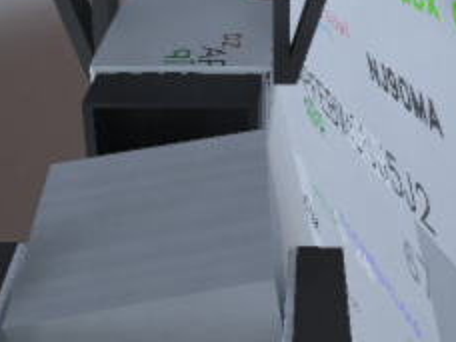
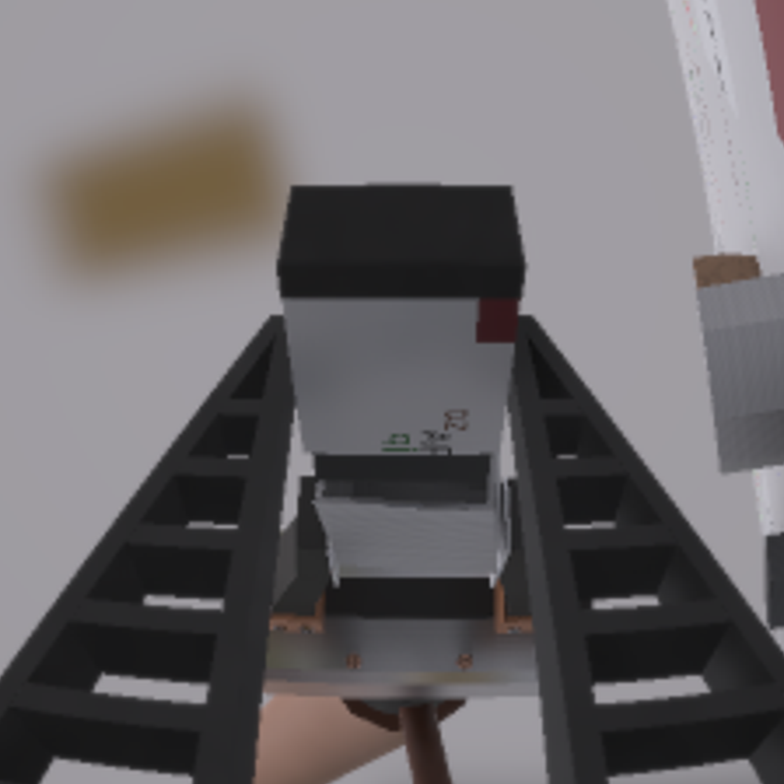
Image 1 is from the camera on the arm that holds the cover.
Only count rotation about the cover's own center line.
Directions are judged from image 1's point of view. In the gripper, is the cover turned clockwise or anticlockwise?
Anticlockwise
